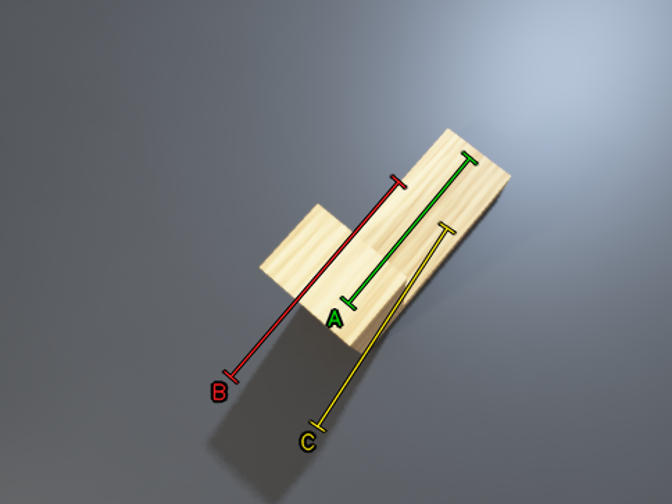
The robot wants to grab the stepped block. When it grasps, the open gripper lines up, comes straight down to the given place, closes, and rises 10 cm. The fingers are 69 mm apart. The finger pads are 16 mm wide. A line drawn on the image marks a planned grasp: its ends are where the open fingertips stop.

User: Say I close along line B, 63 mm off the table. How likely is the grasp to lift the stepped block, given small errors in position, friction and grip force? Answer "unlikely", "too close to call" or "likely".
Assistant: likely
